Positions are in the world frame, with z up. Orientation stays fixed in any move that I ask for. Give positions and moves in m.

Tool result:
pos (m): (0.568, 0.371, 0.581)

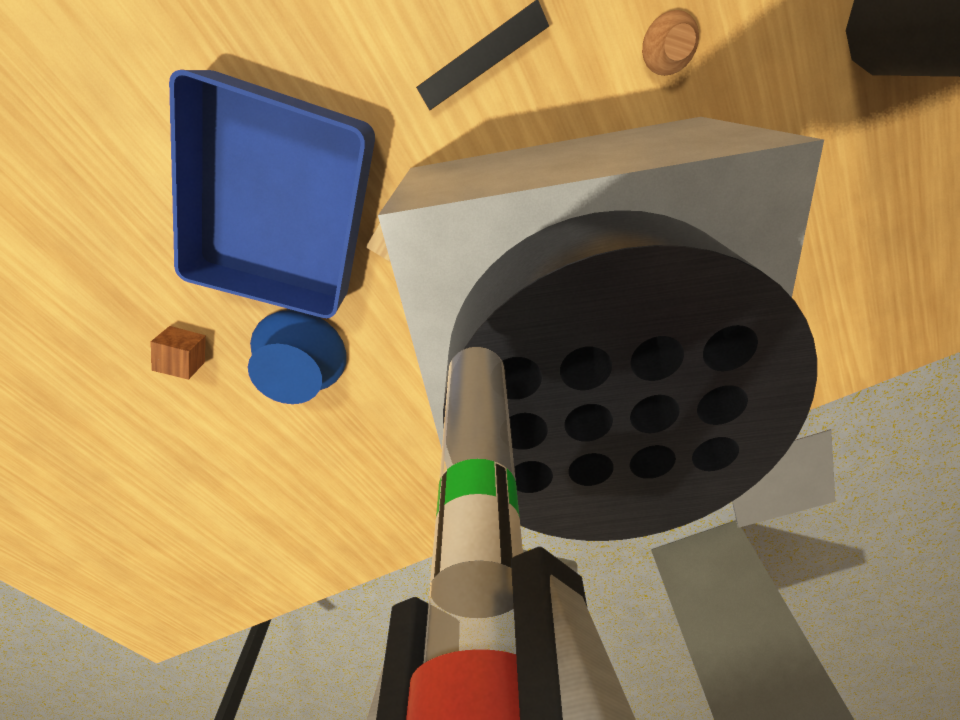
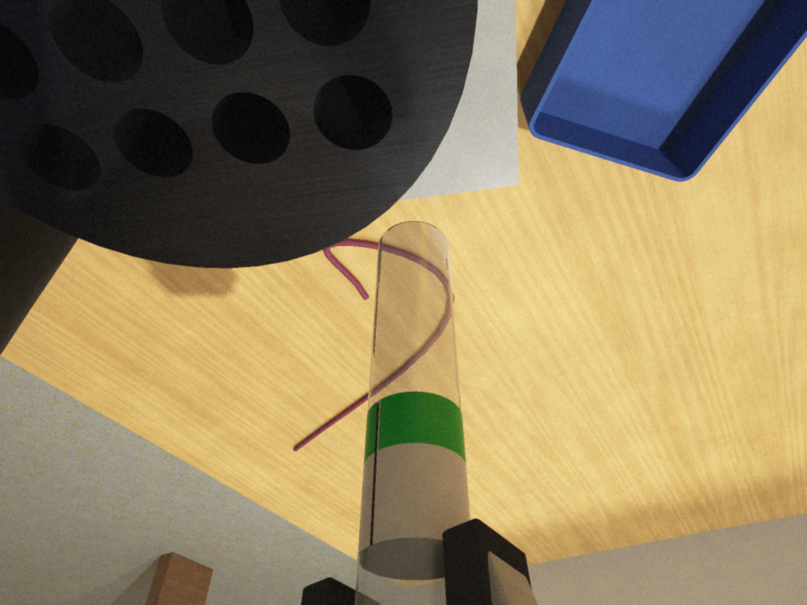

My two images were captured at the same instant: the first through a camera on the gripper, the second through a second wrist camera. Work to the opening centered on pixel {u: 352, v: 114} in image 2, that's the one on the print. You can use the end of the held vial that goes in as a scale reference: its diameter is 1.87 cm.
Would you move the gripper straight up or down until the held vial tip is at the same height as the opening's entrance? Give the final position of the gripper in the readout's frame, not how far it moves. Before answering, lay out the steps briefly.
Now at (0.568, 0.371, 0.581)
Move by (0.000, 0.000, -0.028)
x: 0.568 + 0.000 = 0.568
y: 0.371 + 0.000 = 0.371
z: 0.581 - 0.028 = 0.553
Answer: (0.568, 0.371, 0.553)
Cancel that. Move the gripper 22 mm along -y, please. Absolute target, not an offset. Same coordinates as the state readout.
(0.568, 0.349, 0.581)
